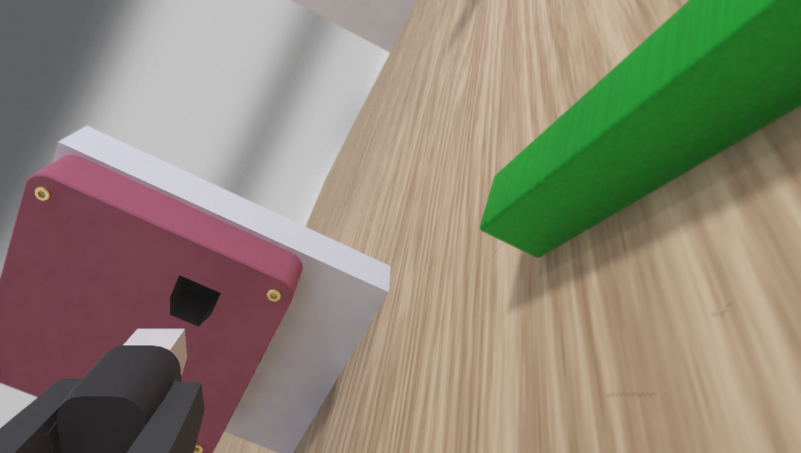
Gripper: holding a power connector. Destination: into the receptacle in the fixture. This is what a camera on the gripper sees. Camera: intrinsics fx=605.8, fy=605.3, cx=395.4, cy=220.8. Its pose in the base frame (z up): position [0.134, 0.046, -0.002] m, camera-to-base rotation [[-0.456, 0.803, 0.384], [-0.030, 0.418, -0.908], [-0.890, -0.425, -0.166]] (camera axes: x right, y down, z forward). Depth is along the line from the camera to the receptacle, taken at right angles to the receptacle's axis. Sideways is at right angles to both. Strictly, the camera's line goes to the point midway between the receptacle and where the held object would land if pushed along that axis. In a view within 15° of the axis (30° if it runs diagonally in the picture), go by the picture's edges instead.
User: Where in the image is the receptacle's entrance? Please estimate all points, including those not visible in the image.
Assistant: (192, 302)

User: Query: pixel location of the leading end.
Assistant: (163, 352)

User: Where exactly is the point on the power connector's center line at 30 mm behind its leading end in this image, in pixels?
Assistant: (119, 413)

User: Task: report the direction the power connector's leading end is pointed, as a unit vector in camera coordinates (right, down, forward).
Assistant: [-0.03, -0.26, 0.97]

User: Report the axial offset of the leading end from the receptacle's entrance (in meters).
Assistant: 0.0164 m

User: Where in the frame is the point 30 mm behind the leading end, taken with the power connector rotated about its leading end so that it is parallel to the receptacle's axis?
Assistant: (115, 431)

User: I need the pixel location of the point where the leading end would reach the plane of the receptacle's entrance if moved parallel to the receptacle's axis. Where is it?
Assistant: (184, 318)

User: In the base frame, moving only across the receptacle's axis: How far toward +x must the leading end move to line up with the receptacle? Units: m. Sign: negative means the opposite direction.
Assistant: -0.0067

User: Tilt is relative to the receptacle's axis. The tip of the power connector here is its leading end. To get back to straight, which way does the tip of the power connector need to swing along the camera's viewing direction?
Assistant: Toward the camera

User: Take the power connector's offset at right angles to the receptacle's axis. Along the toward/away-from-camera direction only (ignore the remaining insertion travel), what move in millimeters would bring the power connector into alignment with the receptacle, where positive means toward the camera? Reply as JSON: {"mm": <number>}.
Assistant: {"mm": 6.7}

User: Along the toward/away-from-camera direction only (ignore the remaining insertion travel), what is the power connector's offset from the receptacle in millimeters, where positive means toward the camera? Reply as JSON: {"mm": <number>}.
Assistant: {"mm": -6.7}

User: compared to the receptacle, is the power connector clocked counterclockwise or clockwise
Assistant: counterclockwise

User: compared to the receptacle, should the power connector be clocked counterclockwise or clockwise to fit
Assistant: clockwise

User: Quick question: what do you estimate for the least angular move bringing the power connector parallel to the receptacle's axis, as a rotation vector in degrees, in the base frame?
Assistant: [-1, 0, -10]

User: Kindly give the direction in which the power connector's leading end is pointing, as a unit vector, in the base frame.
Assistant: [0.18, -0.98, -0.02]
